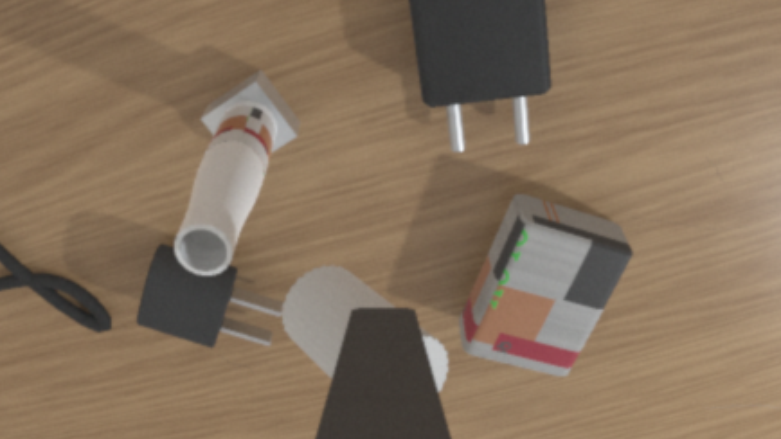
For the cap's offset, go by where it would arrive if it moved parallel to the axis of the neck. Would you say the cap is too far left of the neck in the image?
No
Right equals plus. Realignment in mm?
-26.5 mm
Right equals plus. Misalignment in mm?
26.5 mm
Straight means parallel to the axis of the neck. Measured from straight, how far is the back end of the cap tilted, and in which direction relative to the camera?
14°, toward the camera
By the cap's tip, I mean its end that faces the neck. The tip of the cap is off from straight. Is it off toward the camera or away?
away
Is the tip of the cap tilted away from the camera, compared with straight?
Yes
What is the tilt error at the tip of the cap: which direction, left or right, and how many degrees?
Left, 30°
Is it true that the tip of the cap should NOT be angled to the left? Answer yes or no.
yes
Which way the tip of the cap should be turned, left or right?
It should be turned to the right.
